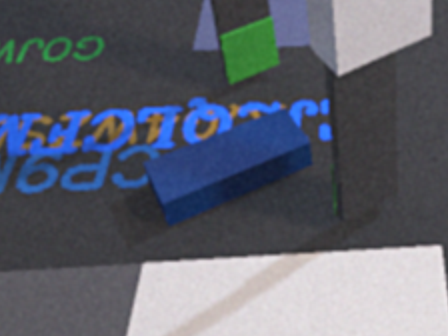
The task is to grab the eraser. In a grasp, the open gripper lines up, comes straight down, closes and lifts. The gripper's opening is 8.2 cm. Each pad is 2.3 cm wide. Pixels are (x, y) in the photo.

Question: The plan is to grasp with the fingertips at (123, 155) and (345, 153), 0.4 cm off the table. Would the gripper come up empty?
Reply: No
